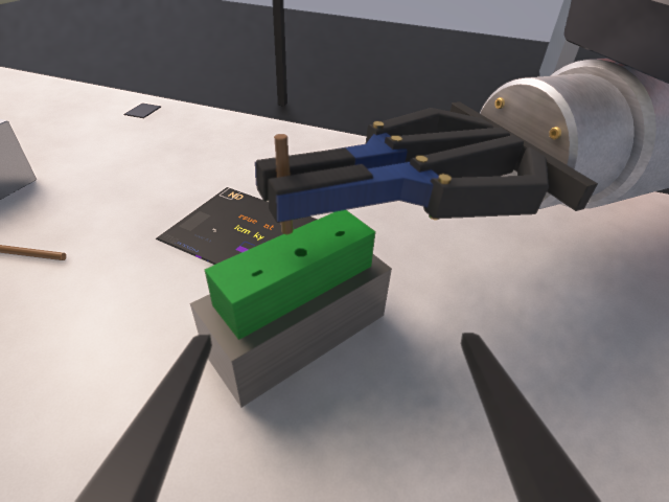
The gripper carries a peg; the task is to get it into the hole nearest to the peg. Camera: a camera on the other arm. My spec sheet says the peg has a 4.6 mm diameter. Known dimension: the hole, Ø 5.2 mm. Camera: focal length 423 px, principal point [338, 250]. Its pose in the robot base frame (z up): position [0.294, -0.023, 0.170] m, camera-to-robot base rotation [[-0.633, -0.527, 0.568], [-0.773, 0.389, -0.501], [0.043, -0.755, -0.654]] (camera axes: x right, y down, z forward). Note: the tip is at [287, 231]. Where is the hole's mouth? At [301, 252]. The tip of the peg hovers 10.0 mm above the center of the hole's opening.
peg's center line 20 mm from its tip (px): [284, 187]
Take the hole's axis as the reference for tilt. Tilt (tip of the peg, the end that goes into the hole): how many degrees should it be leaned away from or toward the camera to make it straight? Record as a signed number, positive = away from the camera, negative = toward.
2°
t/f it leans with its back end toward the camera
false
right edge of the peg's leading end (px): [293, 231]
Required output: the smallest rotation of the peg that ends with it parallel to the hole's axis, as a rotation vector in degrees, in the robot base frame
[0, -3, 0]
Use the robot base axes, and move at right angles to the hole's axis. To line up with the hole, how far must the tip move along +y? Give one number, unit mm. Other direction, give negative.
-3.7
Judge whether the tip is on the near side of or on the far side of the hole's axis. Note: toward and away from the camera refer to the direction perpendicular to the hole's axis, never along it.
far side
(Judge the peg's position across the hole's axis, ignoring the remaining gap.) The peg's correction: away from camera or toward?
Toward the camera.
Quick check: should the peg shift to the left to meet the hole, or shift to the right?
It should shift to the right.
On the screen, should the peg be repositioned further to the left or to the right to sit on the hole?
It should be repositioned further to the right.
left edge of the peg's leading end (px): [281, 231]
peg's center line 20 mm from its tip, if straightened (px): [285, 188]
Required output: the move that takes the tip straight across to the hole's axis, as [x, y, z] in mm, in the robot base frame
[-4.0, -3.7, 0.0]
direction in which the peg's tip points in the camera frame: [-0.02, 0.78, 0.62]
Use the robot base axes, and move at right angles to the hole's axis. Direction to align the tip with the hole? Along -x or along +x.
-x
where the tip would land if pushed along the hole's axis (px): [288, 250]
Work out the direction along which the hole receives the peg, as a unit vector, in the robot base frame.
[0.00, 0.00, -1.00]
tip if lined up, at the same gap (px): [300, 233]
